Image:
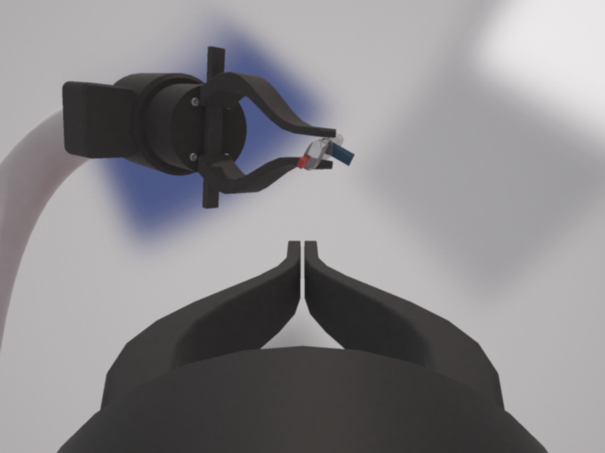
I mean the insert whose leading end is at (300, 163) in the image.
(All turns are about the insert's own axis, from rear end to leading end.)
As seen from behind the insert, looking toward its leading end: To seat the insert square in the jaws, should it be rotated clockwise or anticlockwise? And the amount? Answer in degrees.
Clockwise, 23°
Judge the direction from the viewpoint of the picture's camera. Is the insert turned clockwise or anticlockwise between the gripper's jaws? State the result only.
Clockwise
